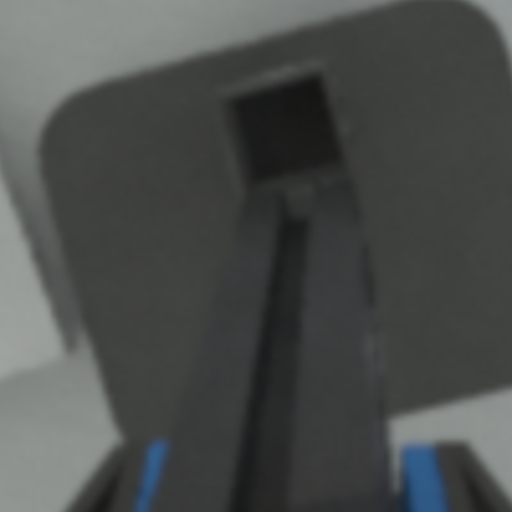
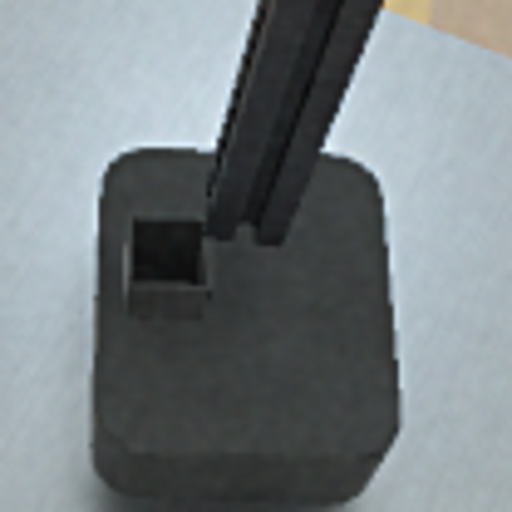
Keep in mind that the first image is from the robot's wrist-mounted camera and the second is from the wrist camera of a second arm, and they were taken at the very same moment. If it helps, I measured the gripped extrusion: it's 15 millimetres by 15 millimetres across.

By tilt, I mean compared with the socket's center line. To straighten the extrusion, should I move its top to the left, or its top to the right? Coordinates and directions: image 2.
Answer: Top to the left
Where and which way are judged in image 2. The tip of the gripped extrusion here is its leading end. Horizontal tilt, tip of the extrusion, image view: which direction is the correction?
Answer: Right
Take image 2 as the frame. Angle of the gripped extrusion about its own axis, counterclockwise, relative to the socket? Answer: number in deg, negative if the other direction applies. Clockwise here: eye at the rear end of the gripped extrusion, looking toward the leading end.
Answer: -4
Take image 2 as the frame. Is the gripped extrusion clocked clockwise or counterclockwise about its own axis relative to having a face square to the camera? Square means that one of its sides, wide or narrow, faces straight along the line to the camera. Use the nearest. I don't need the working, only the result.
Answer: counterclockwise
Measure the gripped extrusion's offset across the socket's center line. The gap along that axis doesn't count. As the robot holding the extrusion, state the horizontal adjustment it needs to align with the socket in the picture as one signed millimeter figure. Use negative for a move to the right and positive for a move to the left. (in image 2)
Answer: +12.9 mm
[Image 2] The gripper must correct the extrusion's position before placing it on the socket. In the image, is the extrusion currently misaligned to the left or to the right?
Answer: To the right
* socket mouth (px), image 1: [284, 137]
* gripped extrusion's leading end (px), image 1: [309, 239]
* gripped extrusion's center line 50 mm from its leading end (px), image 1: [302, 340]
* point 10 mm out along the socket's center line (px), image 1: [281, 143]
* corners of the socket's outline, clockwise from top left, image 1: [219, 99], [321, 71], [349, 174], [247, 201]
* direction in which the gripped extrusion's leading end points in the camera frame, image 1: [0.05, -0.19, 0.98]
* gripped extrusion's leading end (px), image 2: [244, 209]
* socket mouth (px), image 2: [169, 250]
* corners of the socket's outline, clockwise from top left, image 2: [132, 217], [206, 220], [207, 285], [131, 282]
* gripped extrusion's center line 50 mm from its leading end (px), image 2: [302, 44]
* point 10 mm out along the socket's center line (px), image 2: [173, 225]
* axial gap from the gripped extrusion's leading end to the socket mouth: 15.6 mm
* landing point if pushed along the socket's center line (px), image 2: [234, 251]
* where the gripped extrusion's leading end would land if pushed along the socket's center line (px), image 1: [311, 223]
